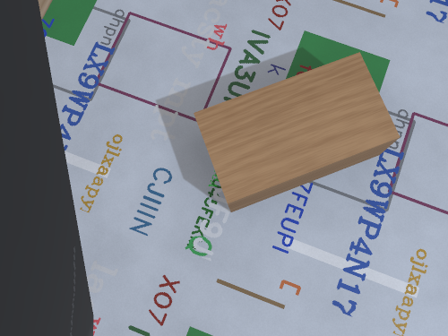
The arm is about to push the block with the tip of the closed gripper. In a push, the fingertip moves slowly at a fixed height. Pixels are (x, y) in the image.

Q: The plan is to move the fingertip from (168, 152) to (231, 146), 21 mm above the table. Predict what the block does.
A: It slides along with almost no turn.
